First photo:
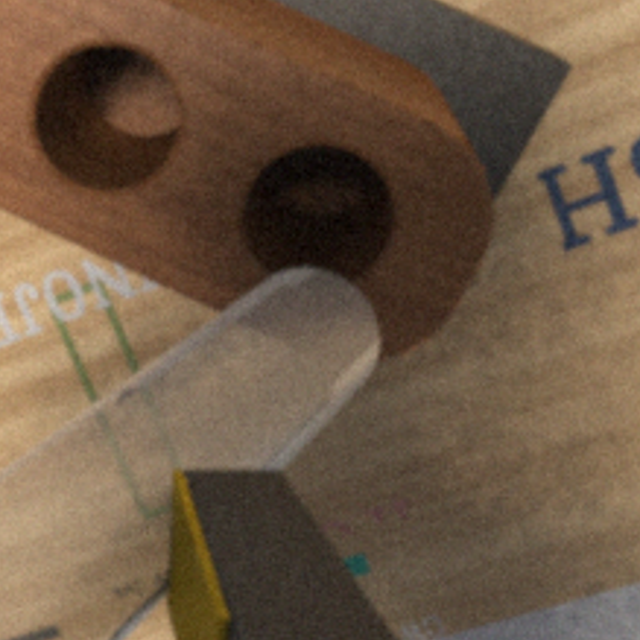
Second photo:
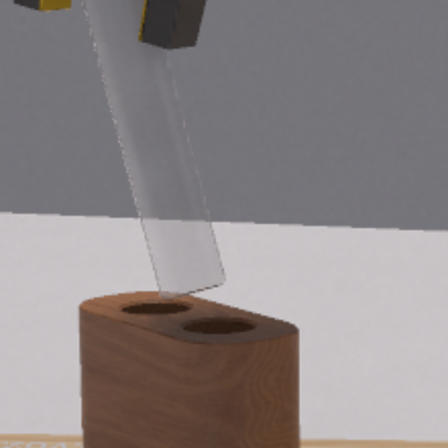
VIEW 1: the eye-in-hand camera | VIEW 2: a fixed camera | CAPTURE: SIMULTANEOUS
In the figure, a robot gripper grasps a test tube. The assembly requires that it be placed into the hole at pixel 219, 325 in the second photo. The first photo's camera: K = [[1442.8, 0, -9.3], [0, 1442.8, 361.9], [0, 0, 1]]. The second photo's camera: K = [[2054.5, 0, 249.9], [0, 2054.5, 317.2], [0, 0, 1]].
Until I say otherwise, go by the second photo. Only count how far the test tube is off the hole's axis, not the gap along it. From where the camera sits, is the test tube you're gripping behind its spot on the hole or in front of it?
In front
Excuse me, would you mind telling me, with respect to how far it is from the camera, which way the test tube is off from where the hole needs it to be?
Too near the camera
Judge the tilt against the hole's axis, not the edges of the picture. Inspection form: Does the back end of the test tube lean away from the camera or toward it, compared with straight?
The back end leans 9.0° away from the camera.
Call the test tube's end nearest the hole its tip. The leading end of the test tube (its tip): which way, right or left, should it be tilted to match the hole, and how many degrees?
Left, 13.7°
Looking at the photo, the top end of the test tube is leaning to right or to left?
left
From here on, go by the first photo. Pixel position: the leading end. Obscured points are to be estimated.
(312, 333)
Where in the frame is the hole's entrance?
(317, 219)
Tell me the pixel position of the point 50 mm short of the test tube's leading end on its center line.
(120, 501)
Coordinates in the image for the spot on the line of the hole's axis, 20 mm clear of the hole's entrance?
(316, 264)
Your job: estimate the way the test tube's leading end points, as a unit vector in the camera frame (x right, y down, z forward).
[0.48, -0.28, 0.83]
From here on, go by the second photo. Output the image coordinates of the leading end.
(194, 291)
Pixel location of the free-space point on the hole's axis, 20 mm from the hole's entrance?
(217, 236)
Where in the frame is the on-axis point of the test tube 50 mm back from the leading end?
(135, 68)
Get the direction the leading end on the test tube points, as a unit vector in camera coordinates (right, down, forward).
[0.25, 0.97, 0.06]
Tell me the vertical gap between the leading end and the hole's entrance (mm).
9 mm
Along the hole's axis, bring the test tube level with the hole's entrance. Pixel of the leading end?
(195, 334)
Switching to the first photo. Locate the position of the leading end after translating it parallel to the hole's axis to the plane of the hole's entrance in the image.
(312, 309)
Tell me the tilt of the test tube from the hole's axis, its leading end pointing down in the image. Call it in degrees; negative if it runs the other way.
0.0
